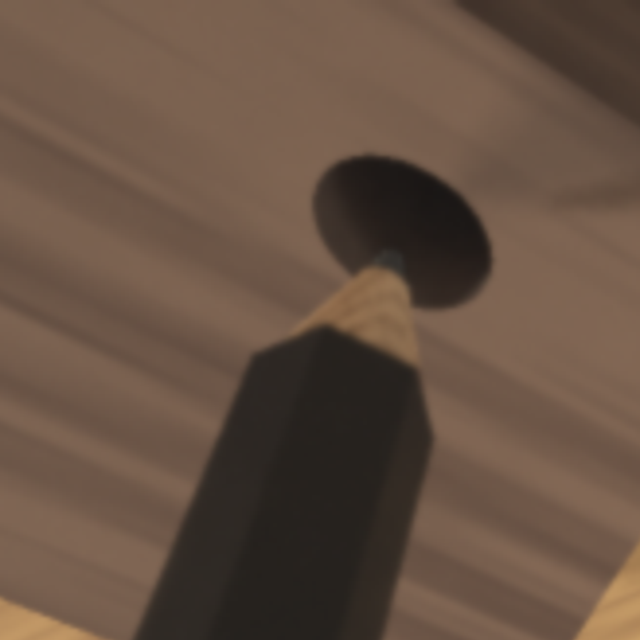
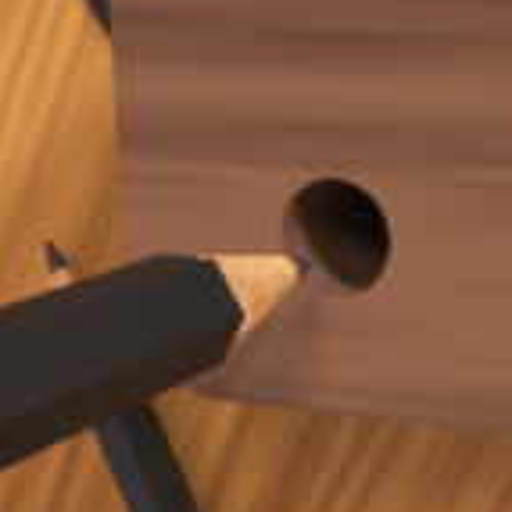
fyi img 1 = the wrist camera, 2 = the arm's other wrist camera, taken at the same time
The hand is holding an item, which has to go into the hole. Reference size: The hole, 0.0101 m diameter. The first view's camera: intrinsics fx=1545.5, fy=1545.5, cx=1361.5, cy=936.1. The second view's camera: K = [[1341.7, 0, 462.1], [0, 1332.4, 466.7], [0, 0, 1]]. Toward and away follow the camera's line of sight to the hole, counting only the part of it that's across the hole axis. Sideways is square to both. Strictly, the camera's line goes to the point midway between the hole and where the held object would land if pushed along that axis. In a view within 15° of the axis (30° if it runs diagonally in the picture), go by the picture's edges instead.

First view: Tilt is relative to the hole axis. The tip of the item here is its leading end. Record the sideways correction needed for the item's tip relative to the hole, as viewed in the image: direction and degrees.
Right, 4°

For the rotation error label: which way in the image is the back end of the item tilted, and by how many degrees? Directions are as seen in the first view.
Right, 4°

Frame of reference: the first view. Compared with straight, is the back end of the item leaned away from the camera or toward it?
Toward the camera

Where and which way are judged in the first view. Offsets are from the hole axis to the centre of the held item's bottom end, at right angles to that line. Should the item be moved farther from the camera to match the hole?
Yes
